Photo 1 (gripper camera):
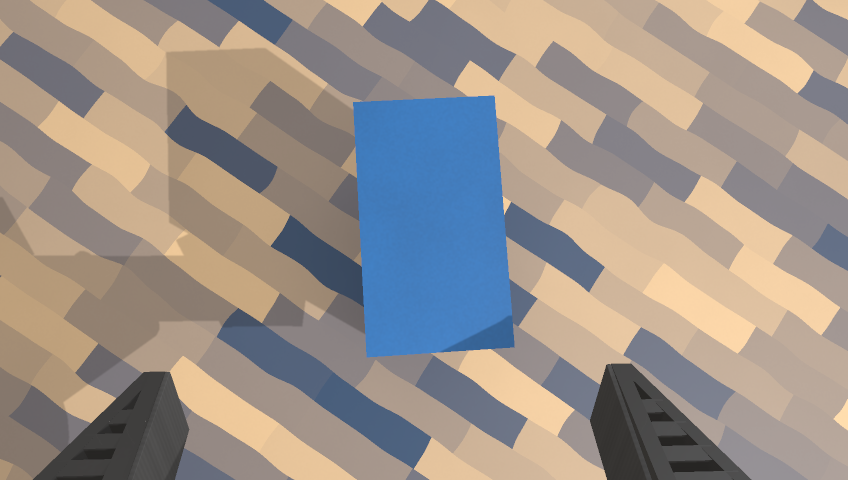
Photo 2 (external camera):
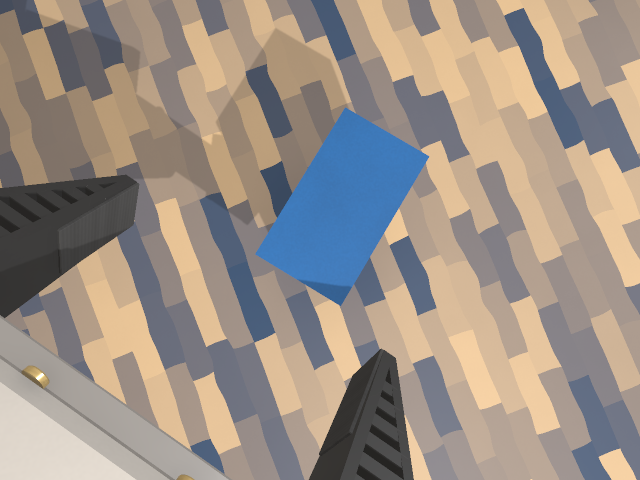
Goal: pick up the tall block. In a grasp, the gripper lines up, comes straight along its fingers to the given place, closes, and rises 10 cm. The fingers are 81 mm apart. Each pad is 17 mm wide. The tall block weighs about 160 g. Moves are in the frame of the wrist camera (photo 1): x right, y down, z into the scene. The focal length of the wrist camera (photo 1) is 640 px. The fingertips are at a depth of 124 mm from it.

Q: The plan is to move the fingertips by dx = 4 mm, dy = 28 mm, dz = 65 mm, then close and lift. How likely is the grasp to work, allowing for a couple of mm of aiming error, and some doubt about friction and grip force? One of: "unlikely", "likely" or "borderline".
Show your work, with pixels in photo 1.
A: Open fingertips: (279, 439) and (551, 433)
Their height above the table: 40 mm
Way in: clear.
Between the pads: nothing. They close 29 mm to the side of it.
Answer: unlikely

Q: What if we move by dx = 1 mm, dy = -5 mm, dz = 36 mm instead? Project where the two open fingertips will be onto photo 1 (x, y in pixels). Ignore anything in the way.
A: (240, 342) and (564, 337)

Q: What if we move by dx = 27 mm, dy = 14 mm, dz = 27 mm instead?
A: (340, 430) and (680, 423)

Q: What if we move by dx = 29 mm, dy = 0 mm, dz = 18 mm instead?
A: (343, 381) and (705, 374)

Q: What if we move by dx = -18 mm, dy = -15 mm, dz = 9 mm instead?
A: (107, 315) and (500, 310)
